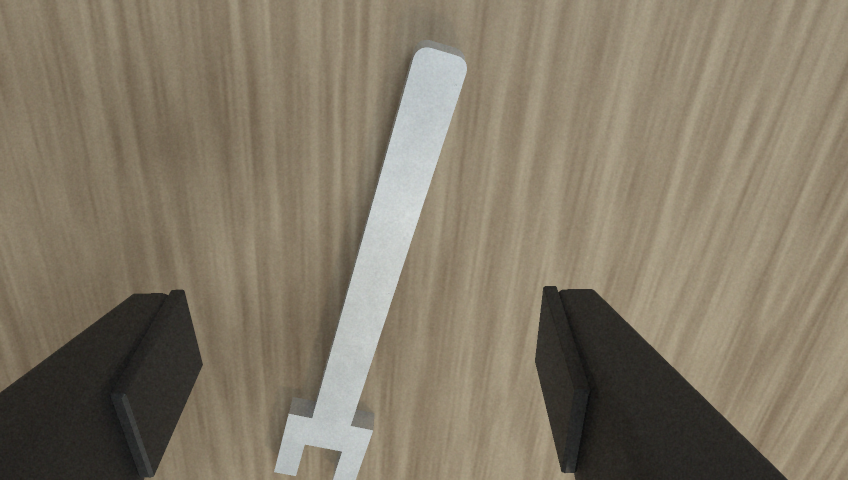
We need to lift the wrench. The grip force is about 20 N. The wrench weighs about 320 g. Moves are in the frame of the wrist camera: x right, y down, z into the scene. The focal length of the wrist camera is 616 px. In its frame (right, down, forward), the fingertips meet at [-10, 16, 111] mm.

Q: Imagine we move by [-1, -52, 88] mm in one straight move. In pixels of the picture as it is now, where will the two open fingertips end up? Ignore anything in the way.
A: [293, 127] and [485, 125]

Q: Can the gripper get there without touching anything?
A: Yes

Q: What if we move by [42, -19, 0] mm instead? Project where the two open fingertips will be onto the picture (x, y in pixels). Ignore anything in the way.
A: [426, 224] and [769, 221]

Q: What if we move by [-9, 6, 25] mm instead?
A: [196, 339] and [477, 337]
